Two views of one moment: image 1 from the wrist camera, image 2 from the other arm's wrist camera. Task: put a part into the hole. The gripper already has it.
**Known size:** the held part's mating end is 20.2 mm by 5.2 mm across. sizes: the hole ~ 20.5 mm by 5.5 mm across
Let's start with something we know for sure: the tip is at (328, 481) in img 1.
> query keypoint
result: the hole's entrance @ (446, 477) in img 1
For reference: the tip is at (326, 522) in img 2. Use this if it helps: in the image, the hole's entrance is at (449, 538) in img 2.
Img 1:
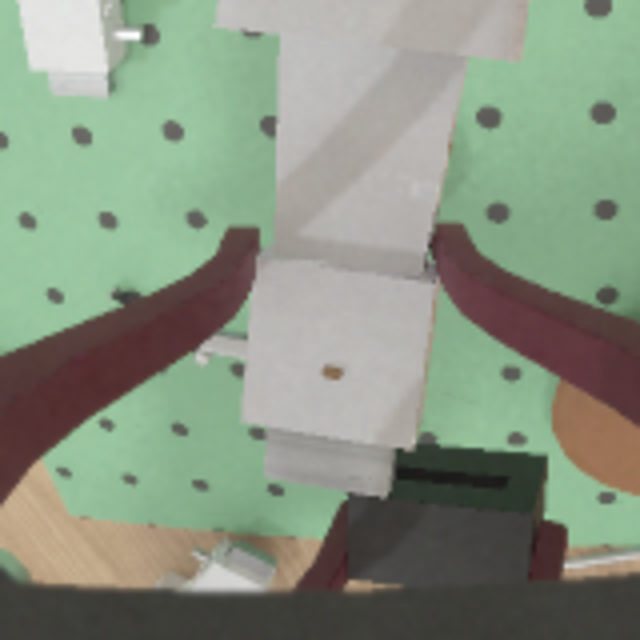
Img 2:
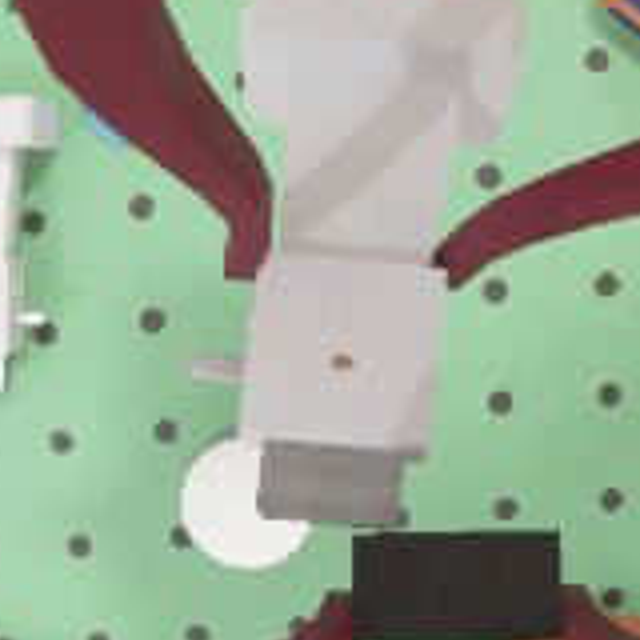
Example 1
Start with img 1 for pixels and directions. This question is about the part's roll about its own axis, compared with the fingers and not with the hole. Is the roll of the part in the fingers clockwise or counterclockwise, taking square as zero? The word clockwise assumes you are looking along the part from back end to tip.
Clockwise

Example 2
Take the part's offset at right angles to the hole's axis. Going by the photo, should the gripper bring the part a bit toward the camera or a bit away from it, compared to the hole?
A bit away from the camera, 6.1 mm.

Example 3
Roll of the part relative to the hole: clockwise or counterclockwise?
Counterclockwise

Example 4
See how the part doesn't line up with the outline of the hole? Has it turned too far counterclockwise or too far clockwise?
counterclockwise

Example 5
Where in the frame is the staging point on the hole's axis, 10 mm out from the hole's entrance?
(448, 422)

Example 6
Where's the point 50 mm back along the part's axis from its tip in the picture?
(361, 175)

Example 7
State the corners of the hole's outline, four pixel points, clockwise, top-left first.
(391, 465), (510, 477), (505, 490), (383, 477)

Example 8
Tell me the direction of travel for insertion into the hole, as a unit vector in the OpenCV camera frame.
[-0.02, 0.99, 0.10]

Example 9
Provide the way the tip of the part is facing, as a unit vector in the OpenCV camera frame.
[-0.12, 0.99, 0.11]

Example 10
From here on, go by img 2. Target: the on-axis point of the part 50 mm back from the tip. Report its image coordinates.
(362, 198)

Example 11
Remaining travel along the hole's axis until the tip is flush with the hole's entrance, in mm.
1.6 mm

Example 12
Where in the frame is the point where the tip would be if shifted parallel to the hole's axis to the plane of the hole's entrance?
(326, 534)

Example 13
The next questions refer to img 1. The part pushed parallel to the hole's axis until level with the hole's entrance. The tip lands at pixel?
(328, 490)

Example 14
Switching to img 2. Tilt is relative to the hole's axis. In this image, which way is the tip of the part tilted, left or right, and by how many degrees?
Left, 6 degrees

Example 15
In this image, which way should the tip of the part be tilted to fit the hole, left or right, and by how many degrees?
Right, 6 degrees
